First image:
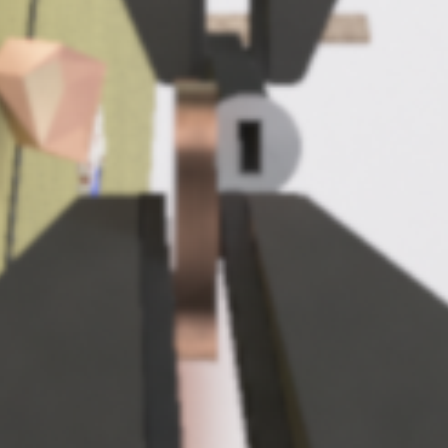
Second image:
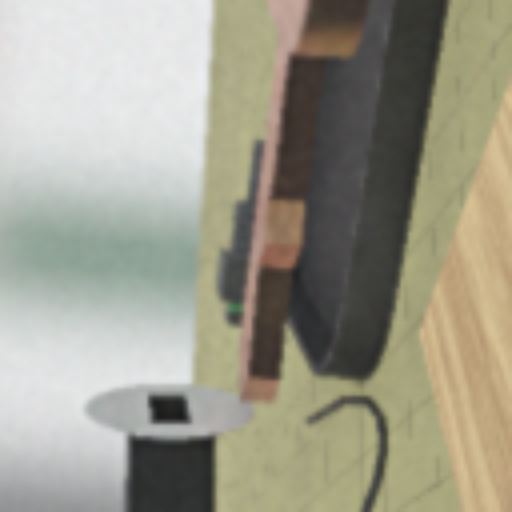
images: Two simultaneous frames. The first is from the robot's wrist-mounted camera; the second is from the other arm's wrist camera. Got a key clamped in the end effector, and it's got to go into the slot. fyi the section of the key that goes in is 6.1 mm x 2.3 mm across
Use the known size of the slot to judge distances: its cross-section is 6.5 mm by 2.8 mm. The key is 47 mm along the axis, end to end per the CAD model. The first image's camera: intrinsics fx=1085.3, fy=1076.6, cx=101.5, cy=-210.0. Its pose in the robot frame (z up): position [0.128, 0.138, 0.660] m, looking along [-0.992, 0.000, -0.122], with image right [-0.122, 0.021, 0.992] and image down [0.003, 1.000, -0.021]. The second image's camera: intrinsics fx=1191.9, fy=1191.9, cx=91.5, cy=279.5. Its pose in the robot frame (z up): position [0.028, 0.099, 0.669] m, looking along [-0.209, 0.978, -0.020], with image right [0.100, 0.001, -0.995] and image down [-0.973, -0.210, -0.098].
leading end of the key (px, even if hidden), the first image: [195, 164]
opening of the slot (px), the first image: [249, 146]
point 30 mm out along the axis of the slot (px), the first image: [289, 259]
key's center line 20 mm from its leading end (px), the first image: [195, 185]
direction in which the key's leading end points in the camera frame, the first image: [0.08, 0.24, 0.97]
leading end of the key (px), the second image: [255, 395]
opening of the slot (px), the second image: [168, 409]
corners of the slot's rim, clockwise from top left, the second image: [147, 395], [185, 395], [192, 424], [151, 424]
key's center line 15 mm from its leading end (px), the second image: [281, 203]
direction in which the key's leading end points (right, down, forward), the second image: [-0.06, 0.90, 0.44]
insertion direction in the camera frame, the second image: [0.00, 0.98, 0.21]
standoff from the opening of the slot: 0.4 mm
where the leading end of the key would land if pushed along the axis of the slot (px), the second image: [255, 401]
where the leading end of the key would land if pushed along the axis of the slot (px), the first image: [194, 163]
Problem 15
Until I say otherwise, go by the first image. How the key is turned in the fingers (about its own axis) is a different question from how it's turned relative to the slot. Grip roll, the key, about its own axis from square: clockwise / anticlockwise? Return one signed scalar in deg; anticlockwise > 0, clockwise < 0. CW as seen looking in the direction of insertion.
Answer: -1
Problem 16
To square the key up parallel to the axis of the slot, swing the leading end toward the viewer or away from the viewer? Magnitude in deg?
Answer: 14° toward
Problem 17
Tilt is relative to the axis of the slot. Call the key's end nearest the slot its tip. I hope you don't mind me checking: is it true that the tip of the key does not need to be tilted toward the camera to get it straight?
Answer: No
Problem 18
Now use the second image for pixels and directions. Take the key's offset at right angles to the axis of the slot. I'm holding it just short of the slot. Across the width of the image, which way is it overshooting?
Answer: To the right.
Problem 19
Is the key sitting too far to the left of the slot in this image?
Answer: No
